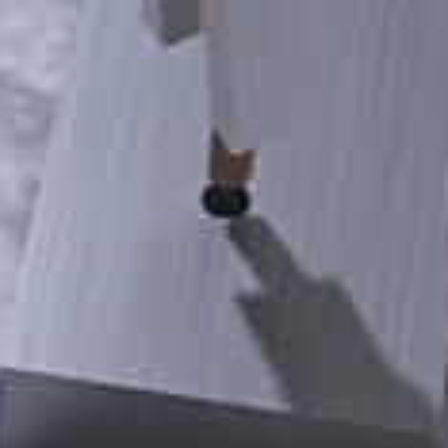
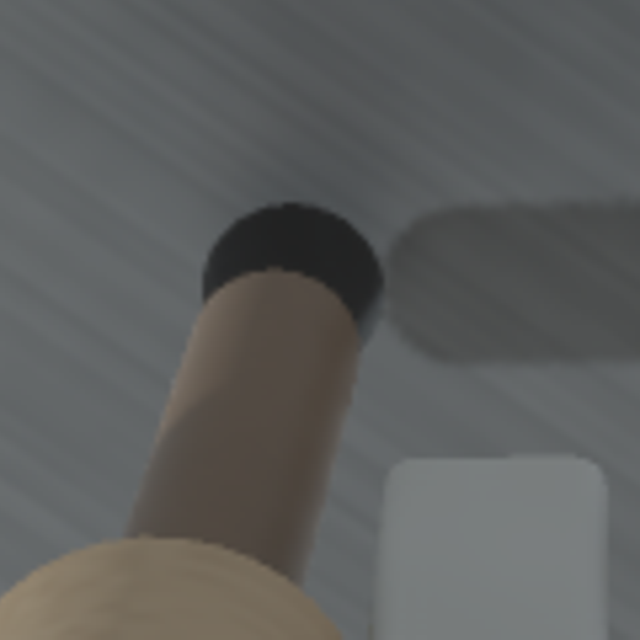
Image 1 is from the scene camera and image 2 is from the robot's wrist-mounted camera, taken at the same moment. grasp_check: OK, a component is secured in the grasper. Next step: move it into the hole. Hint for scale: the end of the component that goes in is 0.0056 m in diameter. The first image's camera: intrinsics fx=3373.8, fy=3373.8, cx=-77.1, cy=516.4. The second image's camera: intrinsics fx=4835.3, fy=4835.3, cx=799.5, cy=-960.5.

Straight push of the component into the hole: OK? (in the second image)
Yes. It's lined up and straight, so slide it straight in.
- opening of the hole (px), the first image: (225, 199)
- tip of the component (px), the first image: (229, 171)
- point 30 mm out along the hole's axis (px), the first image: (246, 28)
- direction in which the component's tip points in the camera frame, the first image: [-0.01, 0.58, 0.81]
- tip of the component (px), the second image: (275, 352)
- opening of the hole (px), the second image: (293, 291)
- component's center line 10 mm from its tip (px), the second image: (236, 482)
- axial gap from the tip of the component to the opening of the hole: 0.52 cm
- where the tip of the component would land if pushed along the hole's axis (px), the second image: (293, 290)
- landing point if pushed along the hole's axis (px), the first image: (226, 199)

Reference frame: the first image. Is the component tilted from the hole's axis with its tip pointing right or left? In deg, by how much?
0 deg
